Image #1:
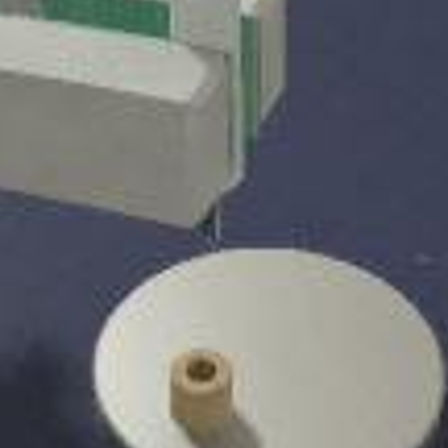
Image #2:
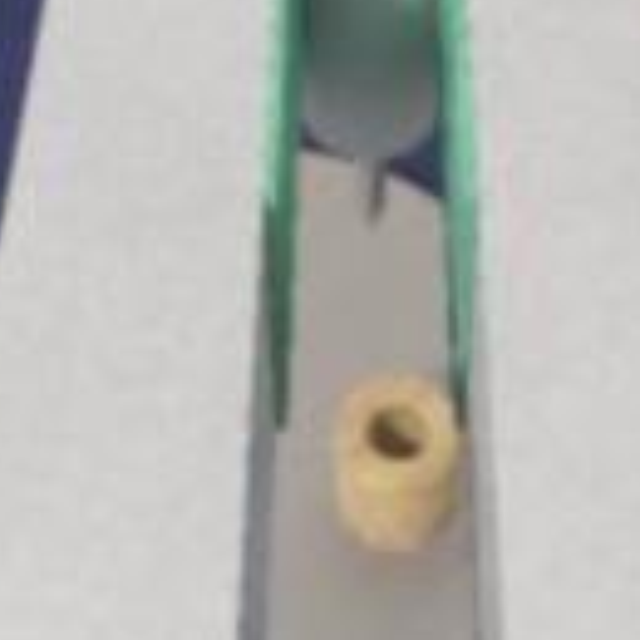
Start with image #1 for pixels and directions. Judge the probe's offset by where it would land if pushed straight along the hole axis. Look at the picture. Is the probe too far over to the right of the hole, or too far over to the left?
right

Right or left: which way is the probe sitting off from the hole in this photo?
right

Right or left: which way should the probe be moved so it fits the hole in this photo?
left

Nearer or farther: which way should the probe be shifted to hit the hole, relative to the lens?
Nearer
